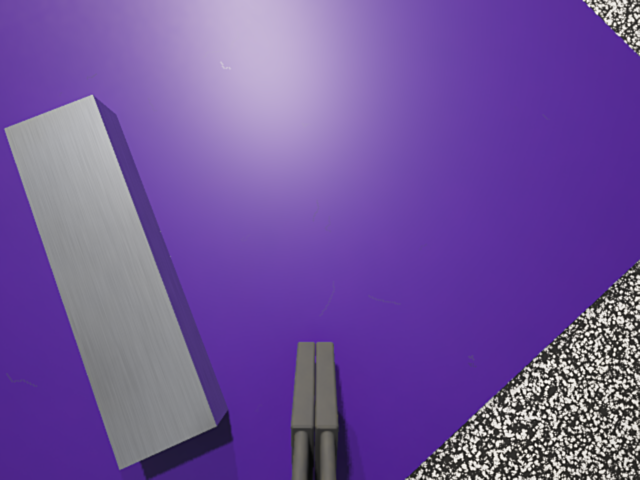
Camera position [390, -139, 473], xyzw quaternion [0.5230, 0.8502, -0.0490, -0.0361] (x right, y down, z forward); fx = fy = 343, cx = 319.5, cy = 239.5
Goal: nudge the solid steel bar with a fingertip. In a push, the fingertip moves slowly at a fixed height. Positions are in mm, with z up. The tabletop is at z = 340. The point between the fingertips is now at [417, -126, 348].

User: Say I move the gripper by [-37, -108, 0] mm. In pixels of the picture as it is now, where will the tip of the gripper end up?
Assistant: [103, 144]

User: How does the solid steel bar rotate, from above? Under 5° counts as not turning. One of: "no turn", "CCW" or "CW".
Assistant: CCW

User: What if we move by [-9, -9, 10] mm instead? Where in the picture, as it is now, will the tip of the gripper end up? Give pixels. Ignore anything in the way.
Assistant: [304, 338]

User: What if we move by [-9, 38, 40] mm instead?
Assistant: [477, 451]
